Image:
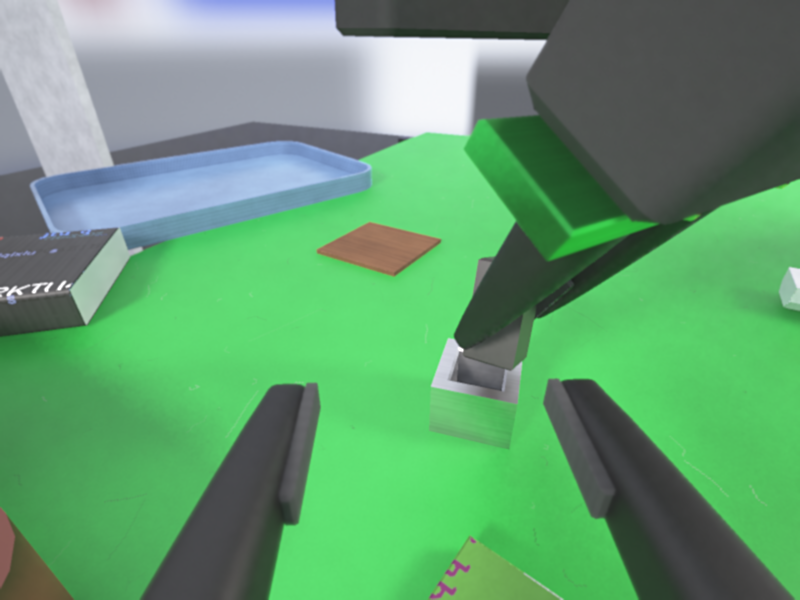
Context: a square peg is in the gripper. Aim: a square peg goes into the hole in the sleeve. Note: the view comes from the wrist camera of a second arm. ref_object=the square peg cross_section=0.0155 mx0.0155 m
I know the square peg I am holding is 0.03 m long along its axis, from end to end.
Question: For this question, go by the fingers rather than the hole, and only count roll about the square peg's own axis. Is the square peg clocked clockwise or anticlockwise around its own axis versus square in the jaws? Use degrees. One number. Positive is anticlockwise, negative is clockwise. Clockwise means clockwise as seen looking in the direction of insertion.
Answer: 25
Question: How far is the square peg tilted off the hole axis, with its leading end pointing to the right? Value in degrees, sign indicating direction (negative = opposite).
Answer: -3
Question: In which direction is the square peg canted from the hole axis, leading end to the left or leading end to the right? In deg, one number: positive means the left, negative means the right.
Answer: 3
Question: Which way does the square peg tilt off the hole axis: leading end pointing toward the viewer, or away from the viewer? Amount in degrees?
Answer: toward, 20°
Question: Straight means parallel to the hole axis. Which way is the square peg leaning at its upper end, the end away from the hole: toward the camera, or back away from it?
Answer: Back away from it
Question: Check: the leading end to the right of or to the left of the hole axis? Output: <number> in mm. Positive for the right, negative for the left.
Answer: 4.3
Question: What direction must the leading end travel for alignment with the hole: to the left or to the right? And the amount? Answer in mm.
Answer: left, 4.3 mm
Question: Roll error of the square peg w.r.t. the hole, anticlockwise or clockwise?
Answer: clockwise
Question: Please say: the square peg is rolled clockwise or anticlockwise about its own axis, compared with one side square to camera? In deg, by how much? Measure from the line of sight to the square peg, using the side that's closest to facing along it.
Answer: clockwise, 16°
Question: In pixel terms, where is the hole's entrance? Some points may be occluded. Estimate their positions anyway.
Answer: (479, 368)
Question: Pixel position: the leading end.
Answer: (494, 358)
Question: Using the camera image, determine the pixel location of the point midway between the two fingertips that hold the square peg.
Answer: (501, 324)
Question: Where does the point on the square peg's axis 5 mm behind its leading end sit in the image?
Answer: (497, 343)
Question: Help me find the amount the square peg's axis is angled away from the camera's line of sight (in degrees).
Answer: 72°
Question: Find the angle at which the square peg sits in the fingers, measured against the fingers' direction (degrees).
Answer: 45°
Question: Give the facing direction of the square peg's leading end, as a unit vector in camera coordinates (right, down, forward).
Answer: [-0.13, 0.97, 0.21]
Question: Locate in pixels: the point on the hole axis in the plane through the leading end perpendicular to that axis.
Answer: (481, 355)
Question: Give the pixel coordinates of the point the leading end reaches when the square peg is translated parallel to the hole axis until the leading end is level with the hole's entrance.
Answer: (492, 371)
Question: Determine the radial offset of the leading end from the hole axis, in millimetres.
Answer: 4.3 mm
